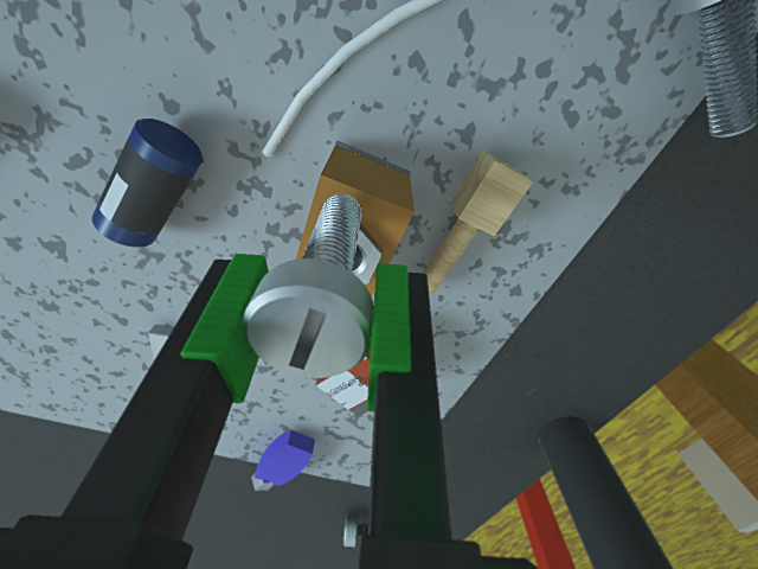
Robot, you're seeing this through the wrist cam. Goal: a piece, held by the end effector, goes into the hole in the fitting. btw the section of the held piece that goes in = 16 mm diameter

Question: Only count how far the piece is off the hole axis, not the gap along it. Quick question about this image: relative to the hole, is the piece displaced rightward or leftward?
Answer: It's displaced leftward.
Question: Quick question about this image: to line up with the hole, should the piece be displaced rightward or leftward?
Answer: It should be displaced rightward.
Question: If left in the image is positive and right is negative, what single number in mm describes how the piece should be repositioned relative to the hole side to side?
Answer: -5 mm
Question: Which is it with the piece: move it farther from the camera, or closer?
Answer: Move it farther from the camera, 23 mm.
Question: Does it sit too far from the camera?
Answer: No.
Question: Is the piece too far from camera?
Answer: No
